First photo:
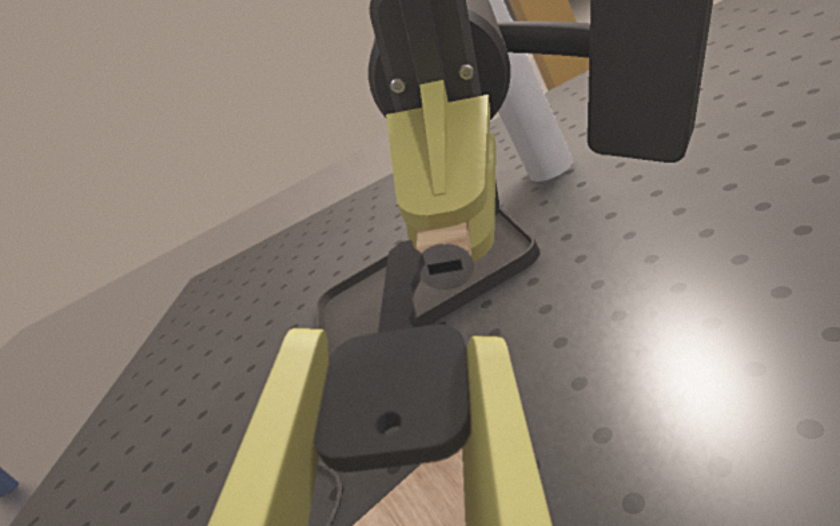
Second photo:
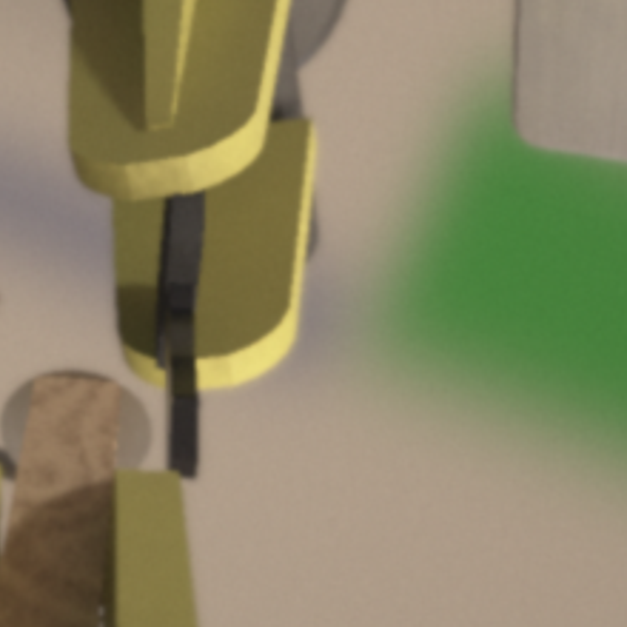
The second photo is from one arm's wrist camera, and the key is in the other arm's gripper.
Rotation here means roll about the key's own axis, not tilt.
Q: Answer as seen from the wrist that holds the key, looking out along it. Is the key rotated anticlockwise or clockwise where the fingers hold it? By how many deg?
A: anticlockwise, 16 degrees
